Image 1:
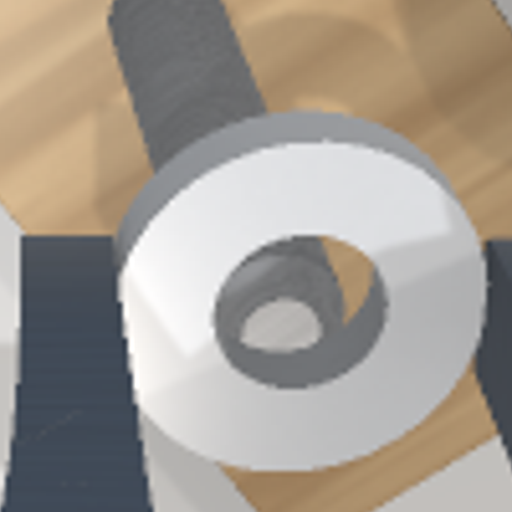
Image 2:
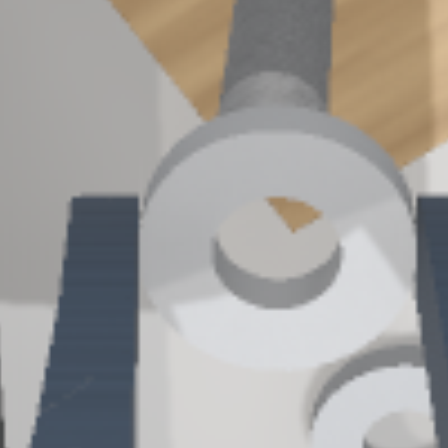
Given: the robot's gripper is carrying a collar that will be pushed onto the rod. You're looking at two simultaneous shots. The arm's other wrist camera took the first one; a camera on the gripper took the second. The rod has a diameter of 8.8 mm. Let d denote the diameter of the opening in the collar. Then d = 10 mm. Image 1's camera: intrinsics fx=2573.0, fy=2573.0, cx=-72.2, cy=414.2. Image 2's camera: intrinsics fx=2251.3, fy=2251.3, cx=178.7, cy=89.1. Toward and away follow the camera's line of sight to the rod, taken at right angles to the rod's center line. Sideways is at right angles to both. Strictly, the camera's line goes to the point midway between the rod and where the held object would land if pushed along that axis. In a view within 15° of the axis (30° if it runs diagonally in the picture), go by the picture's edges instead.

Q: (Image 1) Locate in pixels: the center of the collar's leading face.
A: (287, 276)
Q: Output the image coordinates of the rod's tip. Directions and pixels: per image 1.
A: (280, 333)
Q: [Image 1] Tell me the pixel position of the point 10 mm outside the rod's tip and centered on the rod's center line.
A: (313, 423)
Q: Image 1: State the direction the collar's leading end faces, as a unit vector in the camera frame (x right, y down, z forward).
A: [-0.05, -0.52, 0.85]
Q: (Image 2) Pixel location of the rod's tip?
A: (271, 132)
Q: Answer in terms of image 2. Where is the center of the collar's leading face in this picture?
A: (278, 224)
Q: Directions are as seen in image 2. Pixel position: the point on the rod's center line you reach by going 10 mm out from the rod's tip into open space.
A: (265, 192)
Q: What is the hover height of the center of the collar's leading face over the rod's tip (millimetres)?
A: 3.7 mm
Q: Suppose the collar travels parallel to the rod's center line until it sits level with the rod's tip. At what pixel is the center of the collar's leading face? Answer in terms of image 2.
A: (280, 202)
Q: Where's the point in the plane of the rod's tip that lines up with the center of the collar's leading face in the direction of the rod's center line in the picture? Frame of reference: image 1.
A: (275, 245)
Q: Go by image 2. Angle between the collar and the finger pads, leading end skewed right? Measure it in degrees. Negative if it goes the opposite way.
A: 3
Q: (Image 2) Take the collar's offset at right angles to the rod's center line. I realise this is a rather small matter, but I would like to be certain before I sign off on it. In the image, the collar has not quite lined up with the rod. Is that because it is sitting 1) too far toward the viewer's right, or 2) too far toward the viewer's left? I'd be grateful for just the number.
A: 1
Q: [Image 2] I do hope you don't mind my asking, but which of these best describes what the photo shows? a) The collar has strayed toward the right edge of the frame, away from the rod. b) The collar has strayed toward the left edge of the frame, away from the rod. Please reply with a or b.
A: a
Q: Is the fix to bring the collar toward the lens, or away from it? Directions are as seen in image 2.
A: Toward the lens, 6.1 mm.
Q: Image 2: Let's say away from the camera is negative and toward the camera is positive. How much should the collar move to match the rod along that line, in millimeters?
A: +6.1 mm
